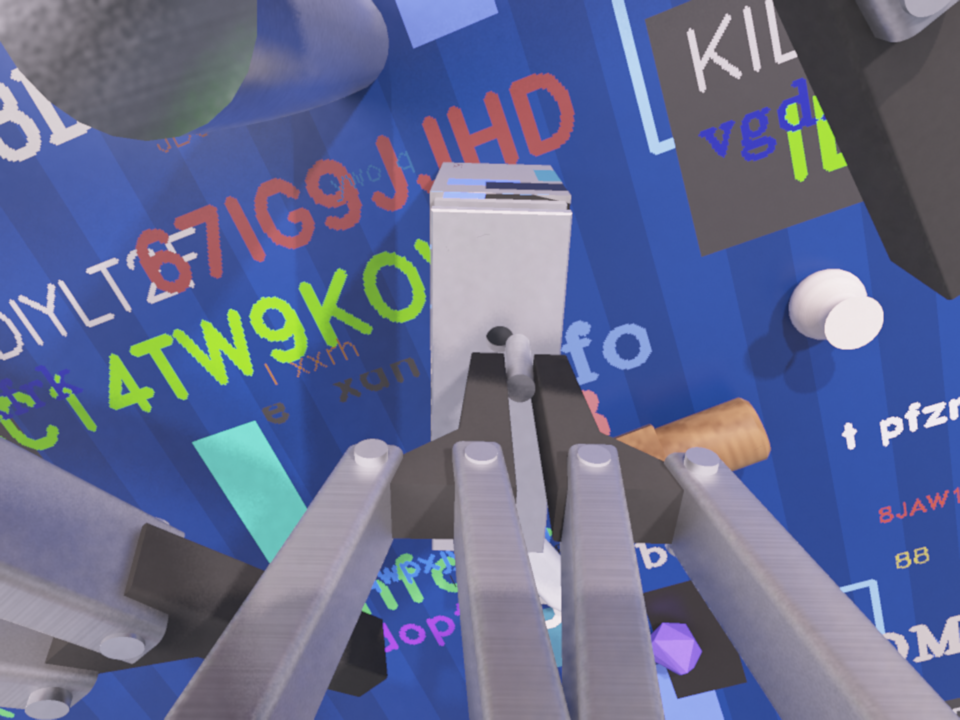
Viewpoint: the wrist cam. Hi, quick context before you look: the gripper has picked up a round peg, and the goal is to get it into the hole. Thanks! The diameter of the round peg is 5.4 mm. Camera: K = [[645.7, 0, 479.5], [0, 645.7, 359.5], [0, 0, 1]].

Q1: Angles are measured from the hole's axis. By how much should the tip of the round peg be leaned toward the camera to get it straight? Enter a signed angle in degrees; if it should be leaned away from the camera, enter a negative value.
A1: 7°
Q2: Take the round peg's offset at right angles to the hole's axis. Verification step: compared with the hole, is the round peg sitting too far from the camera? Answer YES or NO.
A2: NO
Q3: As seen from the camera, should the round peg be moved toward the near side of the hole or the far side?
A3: far
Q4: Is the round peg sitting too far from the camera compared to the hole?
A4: No
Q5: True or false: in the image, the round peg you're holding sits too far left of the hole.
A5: False
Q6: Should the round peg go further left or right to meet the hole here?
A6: left
